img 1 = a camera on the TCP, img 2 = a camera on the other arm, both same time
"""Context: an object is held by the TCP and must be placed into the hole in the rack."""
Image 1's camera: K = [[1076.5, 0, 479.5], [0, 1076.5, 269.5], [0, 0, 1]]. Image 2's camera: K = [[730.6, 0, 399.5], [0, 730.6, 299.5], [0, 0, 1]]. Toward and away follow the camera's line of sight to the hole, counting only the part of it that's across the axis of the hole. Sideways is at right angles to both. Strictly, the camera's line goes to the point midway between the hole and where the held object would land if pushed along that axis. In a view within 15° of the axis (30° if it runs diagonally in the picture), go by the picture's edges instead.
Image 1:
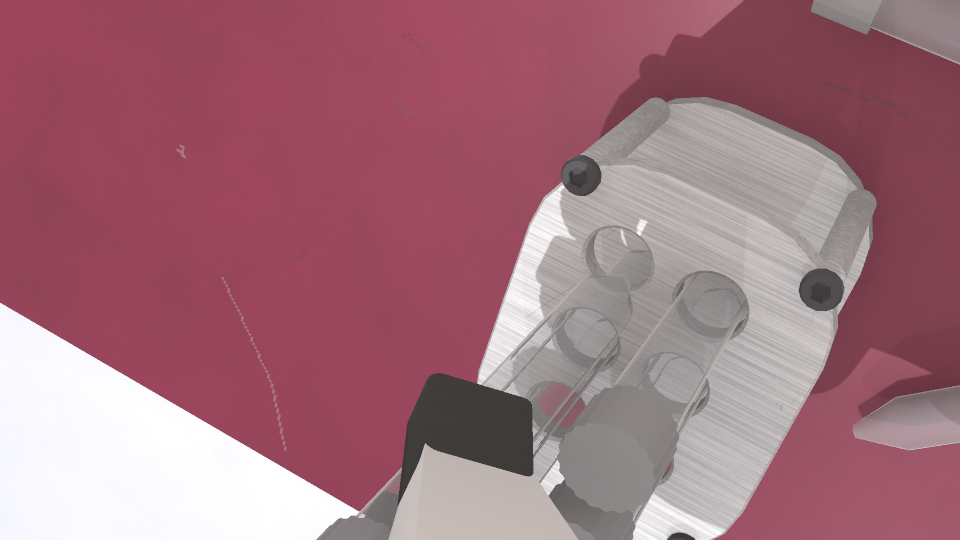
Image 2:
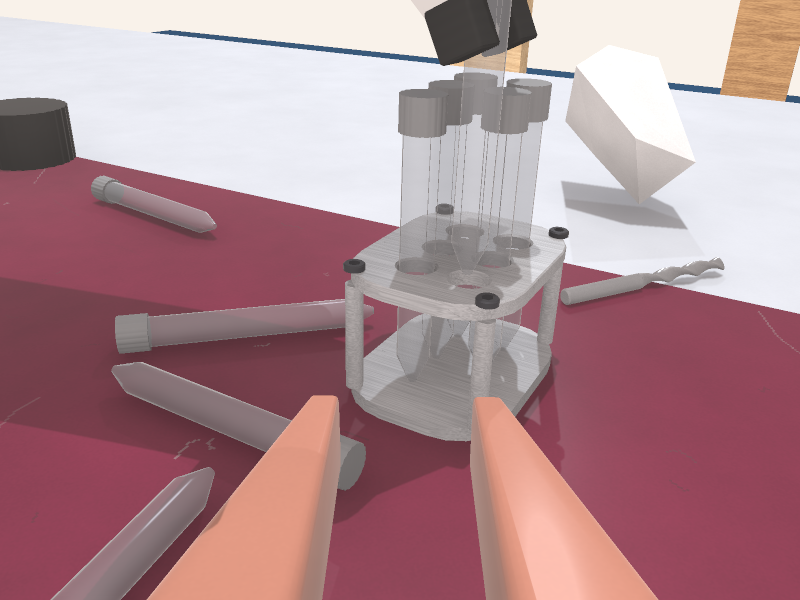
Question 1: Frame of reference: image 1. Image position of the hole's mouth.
x=617, y=261
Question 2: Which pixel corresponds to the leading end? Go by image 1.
x=621, y=281
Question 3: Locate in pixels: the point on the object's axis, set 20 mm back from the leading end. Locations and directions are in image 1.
x=572, y=338
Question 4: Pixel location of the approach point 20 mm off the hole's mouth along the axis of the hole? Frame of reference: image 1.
x=568, y=315
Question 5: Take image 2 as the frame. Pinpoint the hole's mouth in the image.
x=469, y=278
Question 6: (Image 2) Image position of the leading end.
x=467, y=273
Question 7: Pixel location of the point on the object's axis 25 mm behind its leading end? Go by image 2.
x=474, y=181
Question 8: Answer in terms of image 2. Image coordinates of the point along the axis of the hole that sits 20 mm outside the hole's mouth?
x=474, y=205
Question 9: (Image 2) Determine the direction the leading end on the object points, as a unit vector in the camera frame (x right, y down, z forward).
[-0.04, 0.90, 0.44]
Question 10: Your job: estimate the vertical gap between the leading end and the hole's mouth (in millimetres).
0
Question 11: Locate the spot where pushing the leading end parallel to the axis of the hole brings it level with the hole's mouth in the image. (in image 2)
x=467, y=273
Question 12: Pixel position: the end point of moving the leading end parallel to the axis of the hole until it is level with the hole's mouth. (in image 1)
x=621, y=281
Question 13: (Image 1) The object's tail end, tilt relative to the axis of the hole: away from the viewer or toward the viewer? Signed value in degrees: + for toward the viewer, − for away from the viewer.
-1
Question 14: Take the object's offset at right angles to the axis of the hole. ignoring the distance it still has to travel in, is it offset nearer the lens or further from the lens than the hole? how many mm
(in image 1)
further from the lens, 2 mm
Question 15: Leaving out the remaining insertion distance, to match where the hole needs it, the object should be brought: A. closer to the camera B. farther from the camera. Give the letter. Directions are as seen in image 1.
A
